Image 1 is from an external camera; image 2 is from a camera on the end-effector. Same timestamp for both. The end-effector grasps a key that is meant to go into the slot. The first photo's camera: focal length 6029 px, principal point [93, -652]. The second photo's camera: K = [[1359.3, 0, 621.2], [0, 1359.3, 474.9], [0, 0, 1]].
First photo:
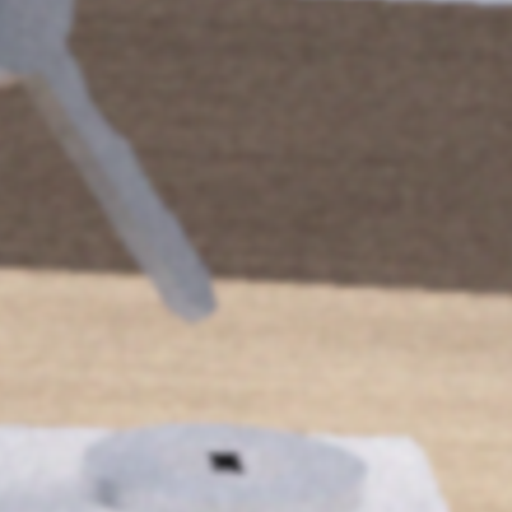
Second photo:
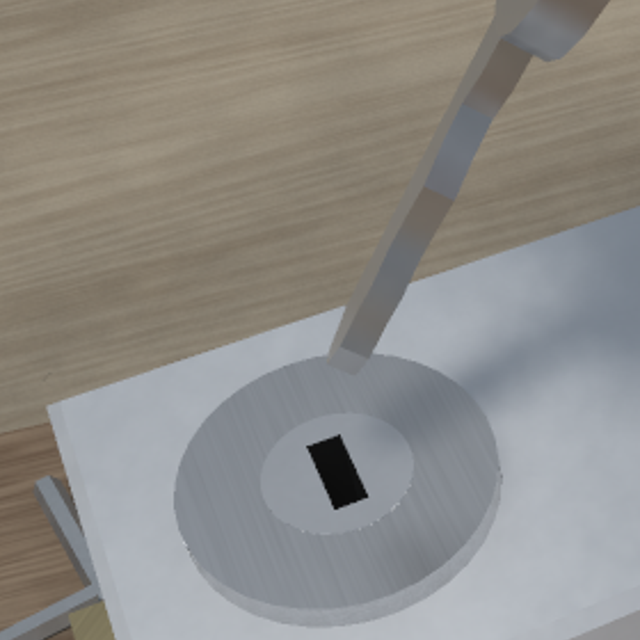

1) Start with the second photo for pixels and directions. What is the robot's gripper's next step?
Tilt the key's top 34.2 deg left and 5.9 deg towards the camera, pivoting on its tip. Roll it 25.9 deg counterclockwise, as seen from its top. Shift the key 3 mm left and 1 mm away from the camera. Then slide it straight in.
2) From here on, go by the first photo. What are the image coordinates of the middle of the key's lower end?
[205, 315]
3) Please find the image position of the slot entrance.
[225, 462]
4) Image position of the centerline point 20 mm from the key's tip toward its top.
[93, 139]
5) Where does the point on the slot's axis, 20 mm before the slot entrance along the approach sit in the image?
[236, 253]
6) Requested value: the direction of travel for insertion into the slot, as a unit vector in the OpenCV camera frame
[-0.05, 0.99, 0.09]
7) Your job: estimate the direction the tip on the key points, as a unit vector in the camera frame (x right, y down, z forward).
[0.53, 0.84, 0.13]
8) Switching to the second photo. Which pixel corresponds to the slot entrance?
[337, 471]
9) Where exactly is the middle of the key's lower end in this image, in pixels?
[341, 363]
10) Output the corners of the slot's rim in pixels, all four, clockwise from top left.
[306, 446], [340, 434], [369, 497], [334, 510]
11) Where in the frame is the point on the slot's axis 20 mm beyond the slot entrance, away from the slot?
[288, 303]
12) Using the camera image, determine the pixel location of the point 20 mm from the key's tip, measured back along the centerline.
[457, 143]
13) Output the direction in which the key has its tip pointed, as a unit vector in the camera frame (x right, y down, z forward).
[-0.50, 0.71, 0.50]
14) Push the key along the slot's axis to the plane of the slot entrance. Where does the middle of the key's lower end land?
[370, 473]
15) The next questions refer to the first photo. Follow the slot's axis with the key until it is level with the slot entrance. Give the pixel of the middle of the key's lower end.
[198, 457]
